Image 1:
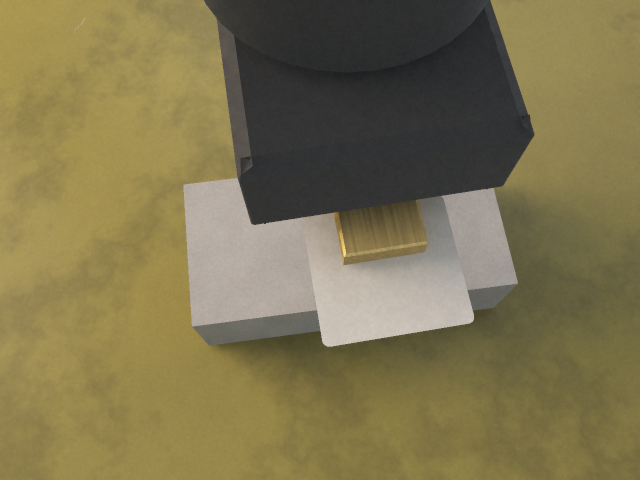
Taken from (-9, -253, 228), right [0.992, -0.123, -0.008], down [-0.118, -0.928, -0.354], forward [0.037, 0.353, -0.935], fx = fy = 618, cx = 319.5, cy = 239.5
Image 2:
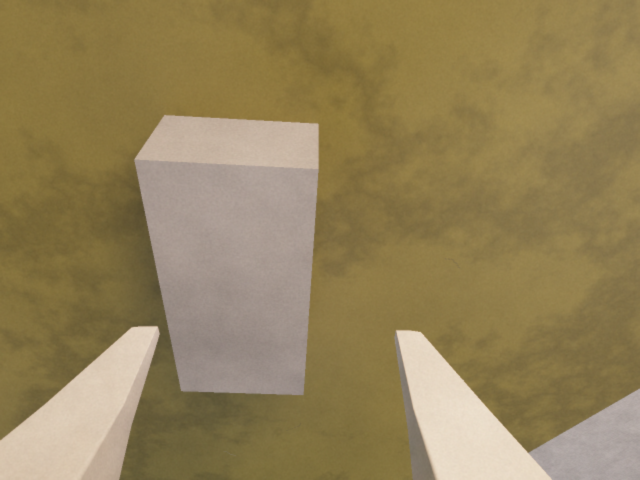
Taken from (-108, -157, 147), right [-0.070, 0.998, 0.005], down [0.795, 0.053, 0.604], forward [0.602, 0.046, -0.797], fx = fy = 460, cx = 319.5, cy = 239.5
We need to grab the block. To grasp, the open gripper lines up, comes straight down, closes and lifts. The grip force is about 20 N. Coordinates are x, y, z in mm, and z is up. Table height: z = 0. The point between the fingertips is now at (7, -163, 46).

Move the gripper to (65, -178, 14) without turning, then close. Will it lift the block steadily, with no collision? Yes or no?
No
